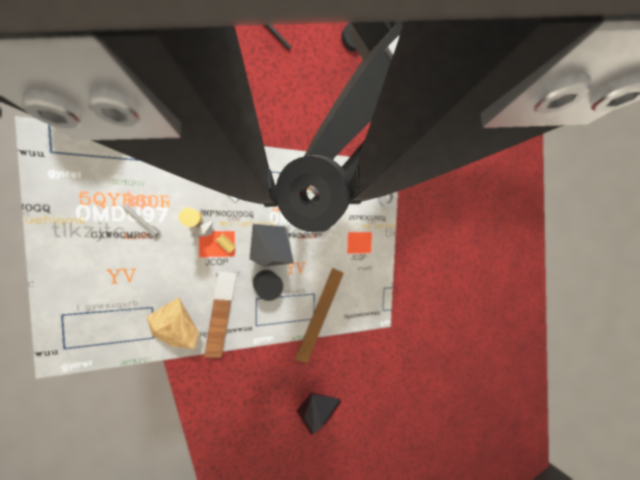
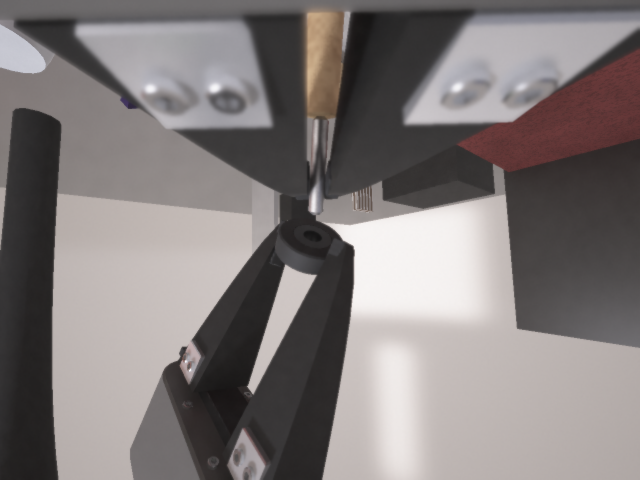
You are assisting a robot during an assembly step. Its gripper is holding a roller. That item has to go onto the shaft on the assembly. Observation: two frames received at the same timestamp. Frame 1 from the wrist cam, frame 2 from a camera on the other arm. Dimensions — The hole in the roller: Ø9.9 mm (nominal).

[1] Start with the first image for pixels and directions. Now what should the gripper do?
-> Tilt the roller's rear end 21° to the right, pivoting on its leading end. Move the roller 1 mm to the right. Then slide it straight on.
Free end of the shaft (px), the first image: (317, 189)
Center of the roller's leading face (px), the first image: (316, 192)
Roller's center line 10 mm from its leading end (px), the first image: (309, 195)
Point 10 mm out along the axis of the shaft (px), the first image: (319, 191)
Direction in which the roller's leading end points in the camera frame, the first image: [0.35, -0.35, 0.87]
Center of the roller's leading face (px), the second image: (312, 235)
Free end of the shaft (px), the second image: (315, 214)
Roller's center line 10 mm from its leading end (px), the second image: (307, 250)
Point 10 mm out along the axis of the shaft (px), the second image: (314, 233)
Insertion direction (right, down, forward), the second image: [0.03, -0.95, -0.32]
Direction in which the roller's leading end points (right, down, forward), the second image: [0.25, -0.78, -0.57]
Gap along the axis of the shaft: 12 mm
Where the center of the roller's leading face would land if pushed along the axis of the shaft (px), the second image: (313, 213)
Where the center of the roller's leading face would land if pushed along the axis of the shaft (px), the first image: (315, 189)
